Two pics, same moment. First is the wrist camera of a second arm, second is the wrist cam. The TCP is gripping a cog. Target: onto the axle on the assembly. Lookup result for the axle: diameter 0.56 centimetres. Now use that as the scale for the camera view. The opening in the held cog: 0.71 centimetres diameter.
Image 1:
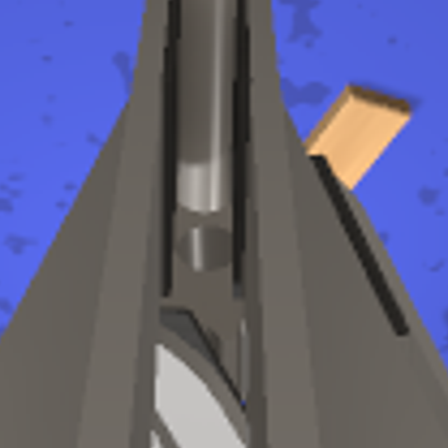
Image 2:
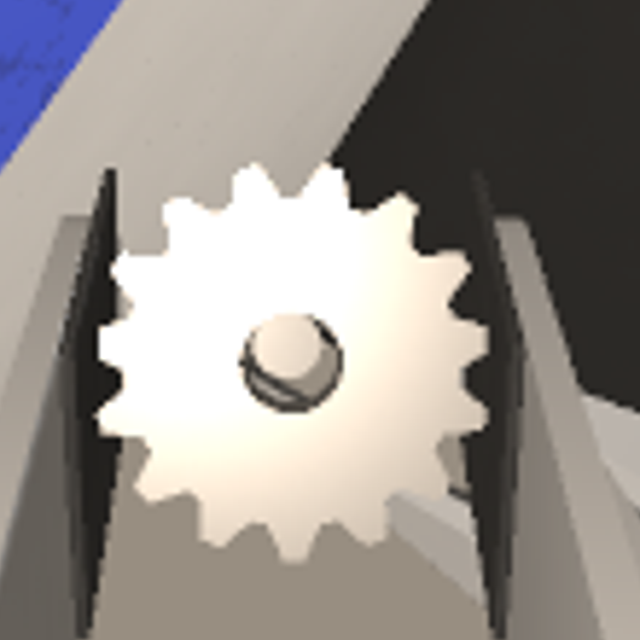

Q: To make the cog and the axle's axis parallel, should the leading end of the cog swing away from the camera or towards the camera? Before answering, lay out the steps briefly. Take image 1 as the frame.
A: Leading end at (208, 247)
10 mm back along its center line: (211, 305)
If it were straight, that would be at (207, 310)
The difference has a component of 4.8 px away from the camera
At about 5.81 px/mm, that's 4.8 / 5.81 = 0.8 mm
Its back end leans asin(0.8 / 10) = 5° that way, so its leading end points towards the camera
So: Away
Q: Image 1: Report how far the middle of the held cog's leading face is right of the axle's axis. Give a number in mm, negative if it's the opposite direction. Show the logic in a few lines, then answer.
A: Leading end at (208, 247), axle at (203, 196)
Gap along the axis ≈ 7.6 mm
Pushed straight on, it lands at (209, 196)
Its miss has a component of 6.0 px right
Scale that way ≈ 9.3 px/mm
Offset = 6.0 / 9.3 = 0.6 mm
So: 0.6
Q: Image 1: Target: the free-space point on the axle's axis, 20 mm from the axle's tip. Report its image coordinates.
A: (201, 324)
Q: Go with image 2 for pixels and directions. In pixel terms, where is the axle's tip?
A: (287, 344)
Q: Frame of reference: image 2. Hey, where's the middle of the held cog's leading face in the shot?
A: (291, 355)
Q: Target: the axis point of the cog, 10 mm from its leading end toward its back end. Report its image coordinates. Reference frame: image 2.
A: (291, 360)
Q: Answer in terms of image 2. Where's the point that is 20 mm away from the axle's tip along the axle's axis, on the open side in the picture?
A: (313, 355)
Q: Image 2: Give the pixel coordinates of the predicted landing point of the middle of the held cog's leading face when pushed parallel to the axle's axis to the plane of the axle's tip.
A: (282, 351)
